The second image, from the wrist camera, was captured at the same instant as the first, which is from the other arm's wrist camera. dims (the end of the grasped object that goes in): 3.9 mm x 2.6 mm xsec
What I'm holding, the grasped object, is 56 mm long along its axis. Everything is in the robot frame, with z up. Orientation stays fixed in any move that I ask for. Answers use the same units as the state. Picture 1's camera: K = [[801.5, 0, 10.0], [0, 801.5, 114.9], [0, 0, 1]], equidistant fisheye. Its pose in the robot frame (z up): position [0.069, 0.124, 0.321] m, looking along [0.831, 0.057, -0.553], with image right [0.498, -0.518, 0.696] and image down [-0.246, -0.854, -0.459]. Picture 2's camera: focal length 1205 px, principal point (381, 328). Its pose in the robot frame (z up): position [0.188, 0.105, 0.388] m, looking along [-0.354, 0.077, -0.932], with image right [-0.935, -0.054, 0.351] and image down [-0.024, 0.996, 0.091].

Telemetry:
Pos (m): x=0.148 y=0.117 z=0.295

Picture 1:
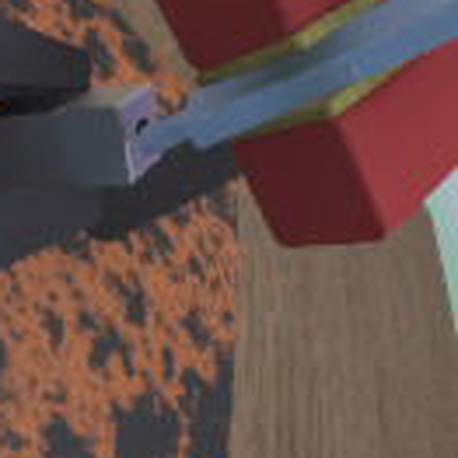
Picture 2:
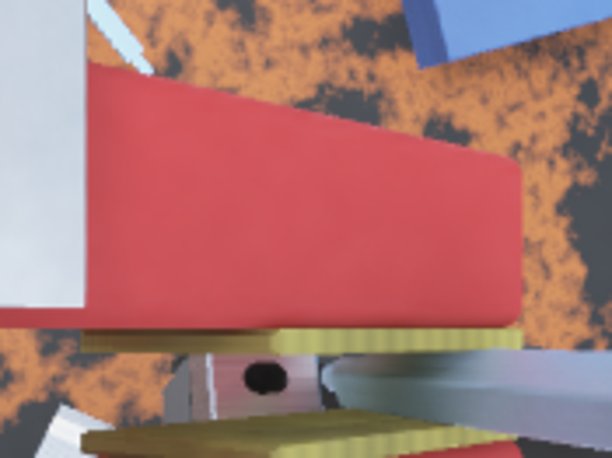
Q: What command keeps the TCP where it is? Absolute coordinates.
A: x=0.148 y=0.117 z=0.295

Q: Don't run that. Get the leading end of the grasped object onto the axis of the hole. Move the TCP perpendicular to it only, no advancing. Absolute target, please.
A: x=0.154 y=0.117 z=0.295
